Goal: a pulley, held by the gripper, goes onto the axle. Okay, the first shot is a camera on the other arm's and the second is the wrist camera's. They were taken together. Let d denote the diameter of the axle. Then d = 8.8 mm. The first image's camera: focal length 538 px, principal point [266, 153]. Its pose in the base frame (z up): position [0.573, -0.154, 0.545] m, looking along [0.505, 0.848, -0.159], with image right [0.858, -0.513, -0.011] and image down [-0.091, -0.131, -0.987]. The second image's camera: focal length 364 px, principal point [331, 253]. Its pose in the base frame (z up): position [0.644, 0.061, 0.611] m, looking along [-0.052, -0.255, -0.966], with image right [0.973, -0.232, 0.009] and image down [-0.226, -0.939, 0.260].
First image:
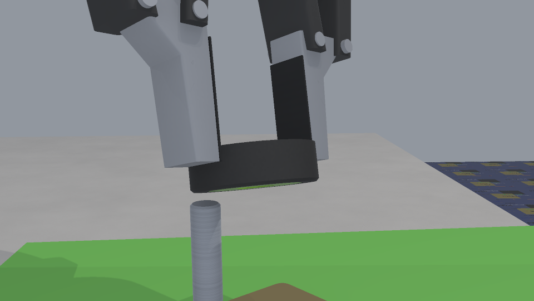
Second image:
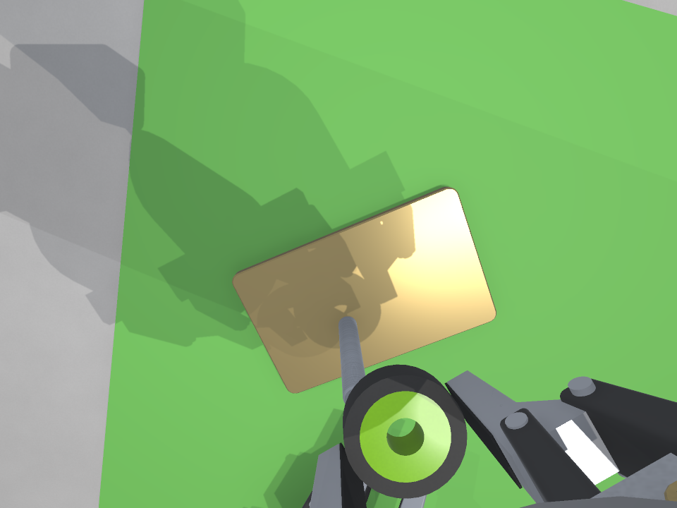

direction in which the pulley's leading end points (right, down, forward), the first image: [0.10, 0.99, -0.09]
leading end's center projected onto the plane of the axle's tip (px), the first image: [255, 203]
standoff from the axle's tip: 0.0046 m
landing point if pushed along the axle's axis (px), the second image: [396, 410]
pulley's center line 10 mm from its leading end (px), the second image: [404, 435]
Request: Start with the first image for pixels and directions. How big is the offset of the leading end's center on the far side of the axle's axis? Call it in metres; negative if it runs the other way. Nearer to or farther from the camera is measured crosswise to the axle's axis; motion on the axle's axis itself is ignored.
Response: -0.0014
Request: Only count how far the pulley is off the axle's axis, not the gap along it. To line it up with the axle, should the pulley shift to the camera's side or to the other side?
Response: the other side
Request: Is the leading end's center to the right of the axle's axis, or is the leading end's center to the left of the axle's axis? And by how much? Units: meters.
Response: right, 0.0143 m
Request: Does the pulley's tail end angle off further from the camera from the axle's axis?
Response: yes
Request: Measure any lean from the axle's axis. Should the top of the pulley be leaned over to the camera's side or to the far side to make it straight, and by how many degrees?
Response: To the camera's side, 14 degrees.
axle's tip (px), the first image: [205, 203]
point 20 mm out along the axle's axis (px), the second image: [361, 444]
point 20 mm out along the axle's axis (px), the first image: [203, 133]
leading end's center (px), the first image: [255, 187]
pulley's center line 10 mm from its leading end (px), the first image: [251, 152]
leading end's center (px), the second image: [398, 419]
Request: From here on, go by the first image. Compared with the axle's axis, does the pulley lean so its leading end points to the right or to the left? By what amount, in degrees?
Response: right, 4 degrees
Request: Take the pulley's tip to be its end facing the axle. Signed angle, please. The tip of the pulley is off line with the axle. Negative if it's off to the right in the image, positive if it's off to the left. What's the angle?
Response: -4°
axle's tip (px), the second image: [356, 398]
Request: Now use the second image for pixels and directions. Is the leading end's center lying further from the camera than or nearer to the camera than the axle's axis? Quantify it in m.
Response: further, 0.0072 m
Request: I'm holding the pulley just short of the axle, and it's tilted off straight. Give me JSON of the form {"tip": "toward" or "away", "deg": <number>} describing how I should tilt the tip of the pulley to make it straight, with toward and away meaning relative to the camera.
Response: {"tip": "toward", "deg": 15}
